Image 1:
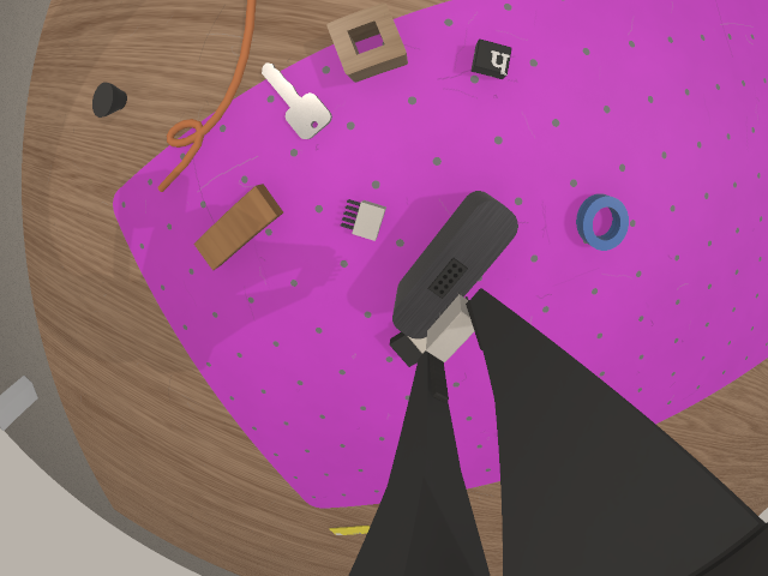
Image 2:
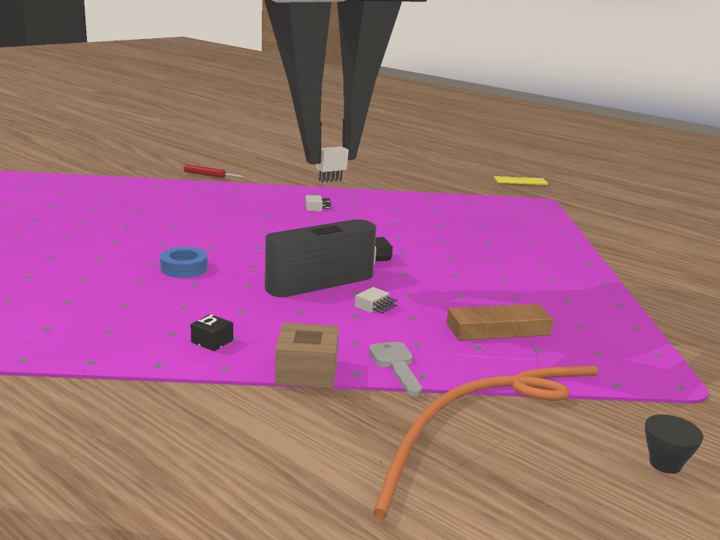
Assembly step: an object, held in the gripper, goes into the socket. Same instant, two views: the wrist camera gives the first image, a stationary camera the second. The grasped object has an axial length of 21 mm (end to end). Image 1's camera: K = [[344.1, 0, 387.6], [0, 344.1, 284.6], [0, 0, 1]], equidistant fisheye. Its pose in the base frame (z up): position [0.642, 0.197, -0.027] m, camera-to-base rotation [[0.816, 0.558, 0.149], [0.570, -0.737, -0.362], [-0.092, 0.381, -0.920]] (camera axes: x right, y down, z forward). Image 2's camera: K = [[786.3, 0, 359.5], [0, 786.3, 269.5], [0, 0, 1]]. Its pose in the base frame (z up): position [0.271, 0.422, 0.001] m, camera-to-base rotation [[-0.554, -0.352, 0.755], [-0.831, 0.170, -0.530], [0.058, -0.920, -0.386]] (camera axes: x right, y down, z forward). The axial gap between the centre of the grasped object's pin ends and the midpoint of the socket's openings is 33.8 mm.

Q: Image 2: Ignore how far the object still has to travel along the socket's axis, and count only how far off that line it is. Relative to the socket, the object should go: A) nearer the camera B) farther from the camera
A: B
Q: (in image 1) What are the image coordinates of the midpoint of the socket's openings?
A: (448, 279)
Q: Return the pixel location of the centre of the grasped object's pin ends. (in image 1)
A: (451, 309)
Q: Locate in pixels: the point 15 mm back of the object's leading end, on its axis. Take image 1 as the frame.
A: (452, 328)
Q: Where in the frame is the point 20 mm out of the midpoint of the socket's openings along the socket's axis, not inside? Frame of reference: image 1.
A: (451, 296)
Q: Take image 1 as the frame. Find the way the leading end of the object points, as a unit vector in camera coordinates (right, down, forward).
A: [0.14, -0.38, 0.91]
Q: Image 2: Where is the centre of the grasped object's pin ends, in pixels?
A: (330, 180)
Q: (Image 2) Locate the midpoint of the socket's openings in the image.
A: (327, 229)
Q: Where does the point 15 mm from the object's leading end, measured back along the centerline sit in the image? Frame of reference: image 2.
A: (332, 158)
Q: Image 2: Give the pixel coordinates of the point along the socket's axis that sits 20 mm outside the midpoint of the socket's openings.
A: (328, 200)
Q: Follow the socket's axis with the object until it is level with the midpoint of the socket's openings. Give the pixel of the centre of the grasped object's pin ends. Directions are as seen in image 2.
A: (328, 230)
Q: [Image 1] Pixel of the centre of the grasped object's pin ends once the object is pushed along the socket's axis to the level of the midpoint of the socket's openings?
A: (445, 276)
